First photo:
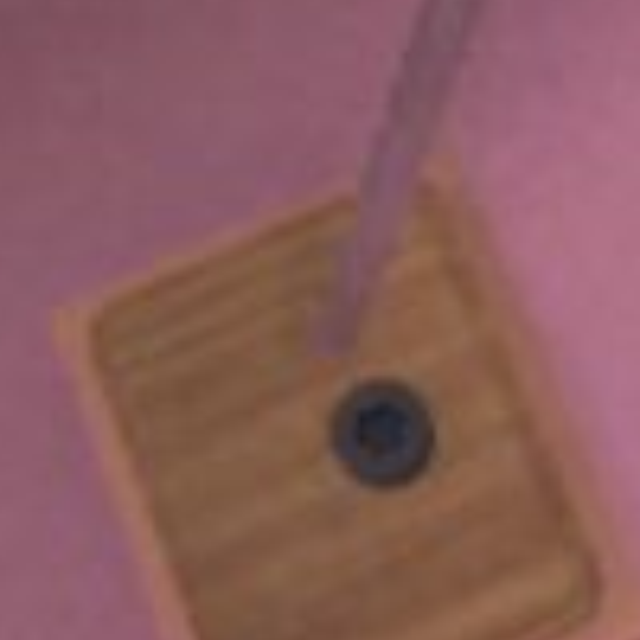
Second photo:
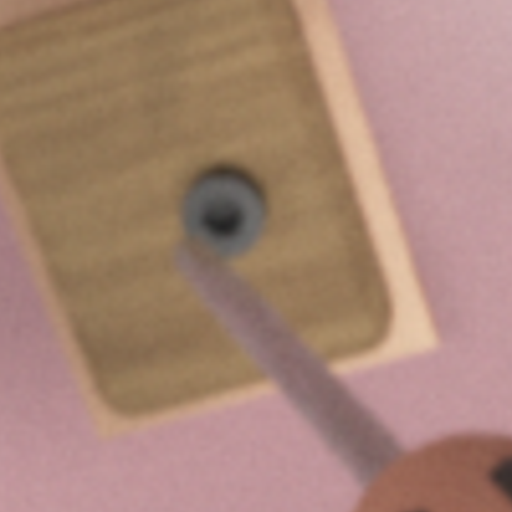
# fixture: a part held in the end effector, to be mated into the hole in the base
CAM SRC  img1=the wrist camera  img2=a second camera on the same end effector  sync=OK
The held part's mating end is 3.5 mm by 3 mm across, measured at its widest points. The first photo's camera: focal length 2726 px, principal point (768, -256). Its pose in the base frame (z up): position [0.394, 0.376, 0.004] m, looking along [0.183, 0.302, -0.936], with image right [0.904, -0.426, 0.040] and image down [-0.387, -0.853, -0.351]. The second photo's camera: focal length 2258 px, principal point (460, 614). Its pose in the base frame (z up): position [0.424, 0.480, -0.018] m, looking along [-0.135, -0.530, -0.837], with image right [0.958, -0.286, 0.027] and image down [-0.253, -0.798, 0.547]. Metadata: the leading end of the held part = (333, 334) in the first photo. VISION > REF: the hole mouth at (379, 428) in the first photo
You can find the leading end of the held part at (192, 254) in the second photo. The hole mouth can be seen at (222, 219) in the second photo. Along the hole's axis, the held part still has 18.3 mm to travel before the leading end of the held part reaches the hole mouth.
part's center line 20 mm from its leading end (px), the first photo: (376, 216)
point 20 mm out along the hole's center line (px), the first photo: (342, 369)
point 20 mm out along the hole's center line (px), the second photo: (199, 296)
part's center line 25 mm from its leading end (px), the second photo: (254, 324)
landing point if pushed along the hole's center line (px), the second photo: (213, 187)
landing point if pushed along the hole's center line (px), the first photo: (367, 390)
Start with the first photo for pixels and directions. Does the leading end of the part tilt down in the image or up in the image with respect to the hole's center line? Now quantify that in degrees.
down, 9°
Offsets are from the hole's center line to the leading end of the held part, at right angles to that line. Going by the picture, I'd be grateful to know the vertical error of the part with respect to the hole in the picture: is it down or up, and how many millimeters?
Up, 2.8 mm
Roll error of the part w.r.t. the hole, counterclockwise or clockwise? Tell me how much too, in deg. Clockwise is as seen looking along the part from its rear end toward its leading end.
Unclear from this view: somewhere between 17° clockwise and 16° counterclockwise. I'd look again from closer, or from another side.
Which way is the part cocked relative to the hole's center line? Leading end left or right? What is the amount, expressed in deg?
left, 15°
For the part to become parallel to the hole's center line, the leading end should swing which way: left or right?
right
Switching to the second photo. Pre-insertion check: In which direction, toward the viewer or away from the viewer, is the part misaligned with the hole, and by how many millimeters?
Toward the viewer, 2.6 mm
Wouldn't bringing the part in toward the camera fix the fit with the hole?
No
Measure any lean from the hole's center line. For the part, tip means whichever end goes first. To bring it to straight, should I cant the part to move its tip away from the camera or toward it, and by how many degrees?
Tip toward the camera, 12°
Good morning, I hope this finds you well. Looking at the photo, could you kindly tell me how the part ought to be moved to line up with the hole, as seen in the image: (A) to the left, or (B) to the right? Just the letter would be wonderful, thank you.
B
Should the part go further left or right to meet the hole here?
right
